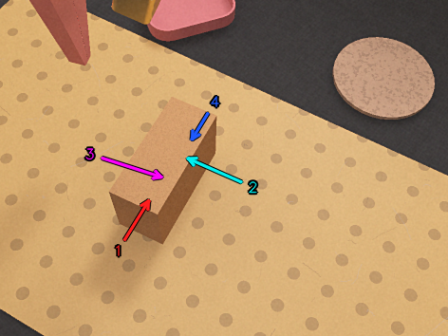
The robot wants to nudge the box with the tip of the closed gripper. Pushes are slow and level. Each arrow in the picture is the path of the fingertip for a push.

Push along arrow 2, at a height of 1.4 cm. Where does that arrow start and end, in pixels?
From (241, 181) to (188, 158)

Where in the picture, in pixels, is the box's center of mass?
(167, 170)

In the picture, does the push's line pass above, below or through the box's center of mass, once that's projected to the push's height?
Above it

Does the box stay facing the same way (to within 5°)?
No
